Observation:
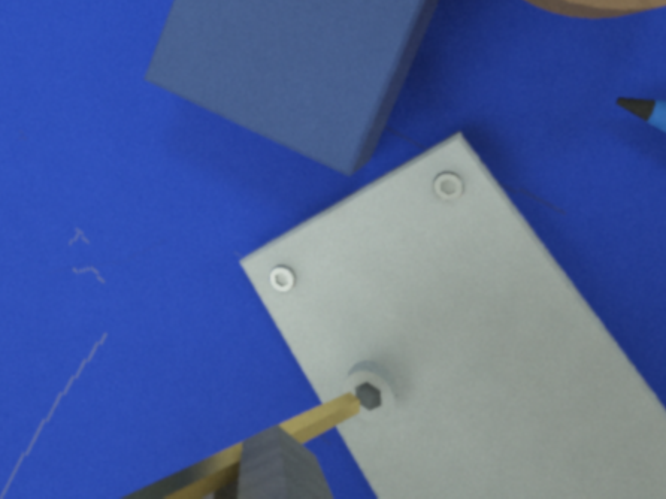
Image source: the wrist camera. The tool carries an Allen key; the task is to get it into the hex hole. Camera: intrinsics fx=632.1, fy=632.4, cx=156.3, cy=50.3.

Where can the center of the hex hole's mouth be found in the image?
(368, 396)
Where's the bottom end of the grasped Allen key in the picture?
(350, 403)
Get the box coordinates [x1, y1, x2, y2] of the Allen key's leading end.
[341, 391, 360, 415]
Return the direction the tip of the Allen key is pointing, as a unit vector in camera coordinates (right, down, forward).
[0.62, 0.22, 0.75]
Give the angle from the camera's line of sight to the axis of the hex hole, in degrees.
25
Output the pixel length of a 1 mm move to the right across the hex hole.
7.8
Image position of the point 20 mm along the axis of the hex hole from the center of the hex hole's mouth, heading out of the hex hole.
(345, 471)
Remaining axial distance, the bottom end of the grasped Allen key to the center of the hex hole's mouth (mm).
2.6 mm
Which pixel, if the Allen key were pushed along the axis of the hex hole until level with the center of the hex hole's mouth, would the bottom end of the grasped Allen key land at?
(353, 395)
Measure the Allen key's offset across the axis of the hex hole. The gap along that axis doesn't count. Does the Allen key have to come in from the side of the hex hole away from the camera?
Yes
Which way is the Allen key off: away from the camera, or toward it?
away
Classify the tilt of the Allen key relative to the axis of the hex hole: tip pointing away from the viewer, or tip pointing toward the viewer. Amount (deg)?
6° away
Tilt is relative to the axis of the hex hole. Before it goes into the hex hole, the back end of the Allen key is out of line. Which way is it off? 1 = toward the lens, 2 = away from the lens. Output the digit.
1
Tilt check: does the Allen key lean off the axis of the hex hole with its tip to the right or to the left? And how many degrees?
16° right
